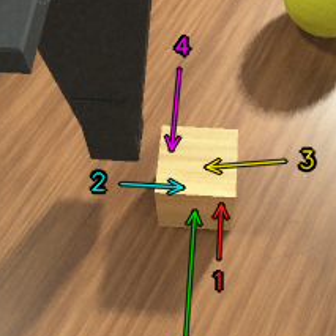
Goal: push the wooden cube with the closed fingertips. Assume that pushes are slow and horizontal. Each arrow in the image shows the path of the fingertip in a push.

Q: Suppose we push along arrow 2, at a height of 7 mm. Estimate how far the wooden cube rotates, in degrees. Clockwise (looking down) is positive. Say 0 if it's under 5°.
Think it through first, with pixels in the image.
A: The push goes from [120, 183] to [182, 187].
In the image, it goes mostly right.
The center of mass is at [197, 179]. Projected to the push's height, it's at [196, 188].
The push's line passes through the center of mass.
Pushing right, through the center of mass, slides it with almost no turn.
Answer: 0
